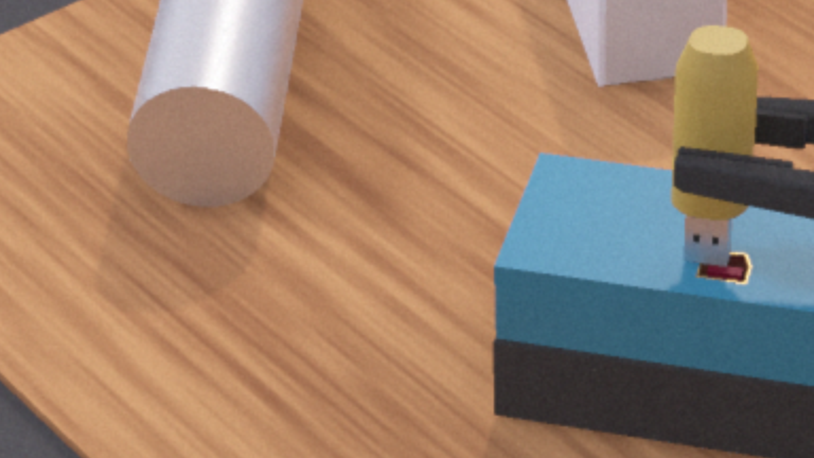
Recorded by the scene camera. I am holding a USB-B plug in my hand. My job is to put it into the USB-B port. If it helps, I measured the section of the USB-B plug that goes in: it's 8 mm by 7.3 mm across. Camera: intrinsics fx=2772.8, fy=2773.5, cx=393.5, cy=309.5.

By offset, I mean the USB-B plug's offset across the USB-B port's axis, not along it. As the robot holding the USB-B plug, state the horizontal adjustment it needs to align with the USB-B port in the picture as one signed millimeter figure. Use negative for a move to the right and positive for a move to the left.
-3.2 mm
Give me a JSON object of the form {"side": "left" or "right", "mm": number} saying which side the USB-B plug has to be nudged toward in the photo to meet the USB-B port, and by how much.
{"side": "right", "mm": 3.2}
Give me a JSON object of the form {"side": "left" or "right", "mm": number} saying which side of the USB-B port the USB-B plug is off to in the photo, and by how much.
{"side": "left", "mm": 3.2}
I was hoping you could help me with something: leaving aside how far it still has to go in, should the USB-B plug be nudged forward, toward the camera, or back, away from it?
forward
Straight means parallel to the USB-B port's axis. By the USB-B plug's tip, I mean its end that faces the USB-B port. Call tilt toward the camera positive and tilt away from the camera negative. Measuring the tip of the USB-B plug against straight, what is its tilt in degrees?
+2°
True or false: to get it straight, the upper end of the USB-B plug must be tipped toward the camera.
True
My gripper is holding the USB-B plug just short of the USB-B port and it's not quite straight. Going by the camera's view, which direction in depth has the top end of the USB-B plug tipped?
Away from the camera
